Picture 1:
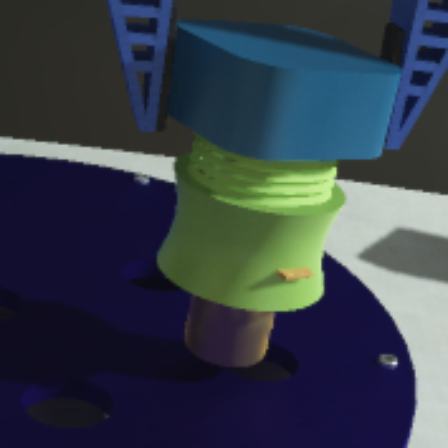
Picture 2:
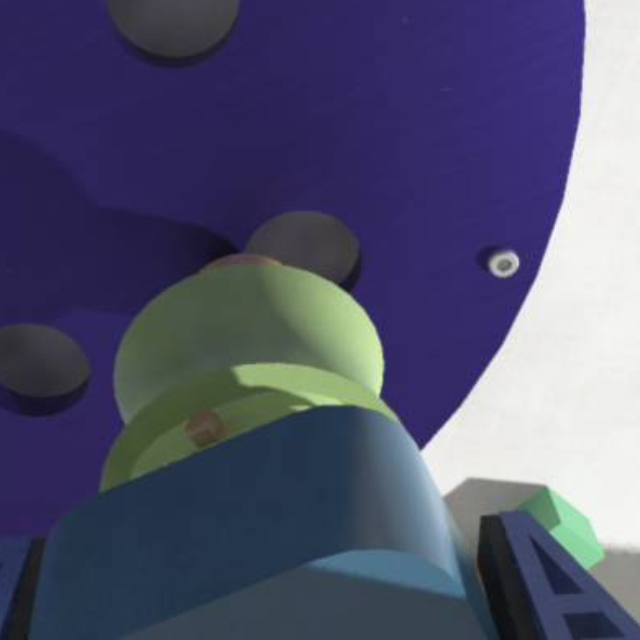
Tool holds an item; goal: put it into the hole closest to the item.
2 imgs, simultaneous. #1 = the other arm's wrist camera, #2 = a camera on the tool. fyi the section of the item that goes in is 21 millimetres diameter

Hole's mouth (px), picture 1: (257, 359)
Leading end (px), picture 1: (224, 346)
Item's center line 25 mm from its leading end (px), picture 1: (243, 257)
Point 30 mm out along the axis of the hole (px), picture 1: (275, 255)
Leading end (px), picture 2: (243, 303)
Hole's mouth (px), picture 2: (302, 263)
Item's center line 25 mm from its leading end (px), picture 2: (252, 394)
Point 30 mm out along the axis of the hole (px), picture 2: (312, 367)
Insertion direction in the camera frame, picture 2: [-0.06, -0.45, 0.89]
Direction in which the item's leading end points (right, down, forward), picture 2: [-0.11, -0.44, 0.89]
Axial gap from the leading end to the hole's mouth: 6.0 mm
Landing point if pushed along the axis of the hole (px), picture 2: (243, 285)
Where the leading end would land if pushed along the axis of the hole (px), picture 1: (221, 366)
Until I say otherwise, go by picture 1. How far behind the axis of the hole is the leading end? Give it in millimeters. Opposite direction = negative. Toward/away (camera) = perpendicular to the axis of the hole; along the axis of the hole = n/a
-6.8
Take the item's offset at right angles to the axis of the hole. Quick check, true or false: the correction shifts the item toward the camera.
False
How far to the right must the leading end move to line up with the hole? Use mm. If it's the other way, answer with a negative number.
9.1
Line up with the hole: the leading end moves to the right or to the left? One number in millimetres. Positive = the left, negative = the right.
-9.1
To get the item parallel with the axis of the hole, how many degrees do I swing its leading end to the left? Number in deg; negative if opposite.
-3
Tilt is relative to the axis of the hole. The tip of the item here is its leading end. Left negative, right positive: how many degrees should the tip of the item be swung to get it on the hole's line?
3°
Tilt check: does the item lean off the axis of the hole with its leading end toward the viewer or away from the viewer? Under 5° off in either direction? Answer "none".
none
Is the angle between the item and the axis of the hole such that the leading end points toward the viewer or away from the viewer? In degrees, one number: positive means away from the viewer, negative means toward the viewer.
-1
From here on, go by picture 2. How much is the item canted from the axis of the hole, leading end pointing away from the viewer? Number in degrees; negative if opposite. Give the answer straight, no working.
0
